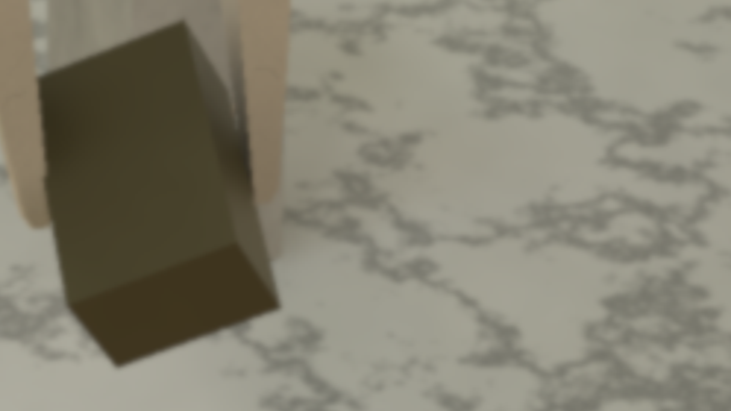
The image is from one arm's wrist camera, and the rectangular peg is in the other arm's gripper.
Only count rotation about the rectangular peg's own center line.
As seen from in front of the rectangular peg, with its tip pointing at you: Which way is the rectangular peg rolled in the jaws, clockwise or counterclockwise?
Counterclockwise
